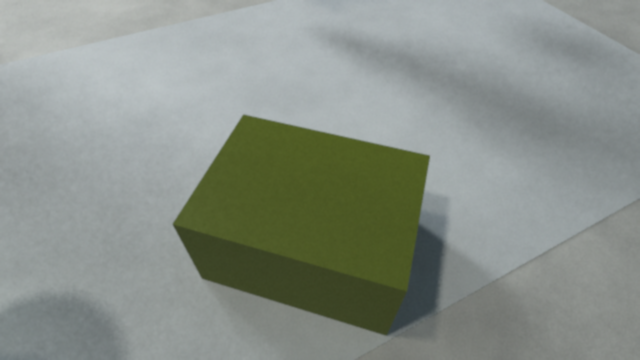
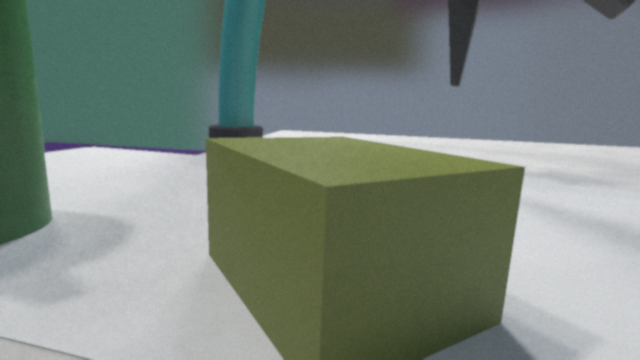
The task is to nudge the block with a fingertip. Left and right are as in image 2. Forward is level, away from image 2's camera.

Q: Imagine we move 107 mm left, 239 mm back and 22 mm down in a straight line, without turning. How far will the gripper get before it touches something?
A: All the way
